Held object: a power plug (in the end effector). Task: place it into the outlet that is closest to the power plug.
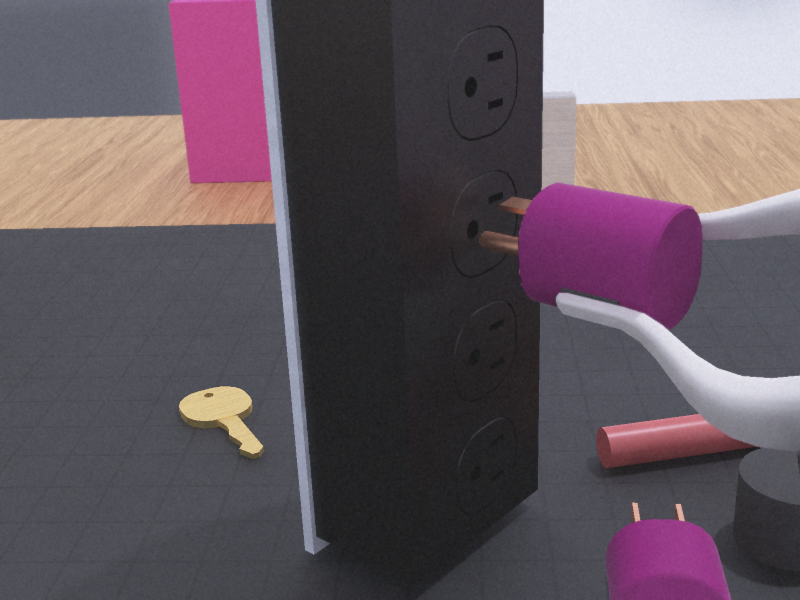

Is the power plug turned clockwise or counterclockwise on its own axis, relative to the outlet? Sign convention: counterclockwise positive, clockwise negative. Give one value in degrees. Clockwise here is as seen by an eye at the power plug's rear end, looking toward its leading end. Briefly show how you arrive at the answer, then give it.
Across its leading end, its midline runs from [494, 207] to [497, 254]
Matched to the outlet, that would run from [496, 206] to [496, 255]
So it's rolled about 7° counterclockwise
Final answer: 7

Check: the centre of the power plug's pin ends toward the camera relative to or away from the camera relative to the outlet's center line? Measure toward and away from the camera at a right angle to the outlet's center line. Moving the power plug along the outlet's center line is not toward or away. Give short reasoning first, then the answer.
Leading end at [496, 231], outlet at [485, 224]
Gap along the axis ≈ 6.0 mm
Pushed straight in, it lands at [478, 227]
Its miss has a component of 6.0 px toward the camera
Scale that way ≈ 2.03 px/mm
Offset = 6.0 / 2.03 = 3.0 mm
Final answer: toward

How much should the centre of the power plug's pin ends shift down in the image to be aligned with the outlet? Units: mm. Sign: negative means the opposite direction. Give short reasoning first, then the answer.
Leading end at [496, 231], outlet at [485, 224]
Gap along the axis ≈ 6.0 mm
Pushed straight in, it lands at [478, 227]
Its miss has a component of 4.5 px down in the image
Scale that way ≈ 3.6 px/mm
Offset = 4.5 / 3.6 = 1.2 mm
Final answer: -1.2
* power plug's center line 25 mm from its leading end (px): [574, 248]
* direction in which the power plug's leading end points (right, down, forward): [-0.76, -0.22, 0.61]
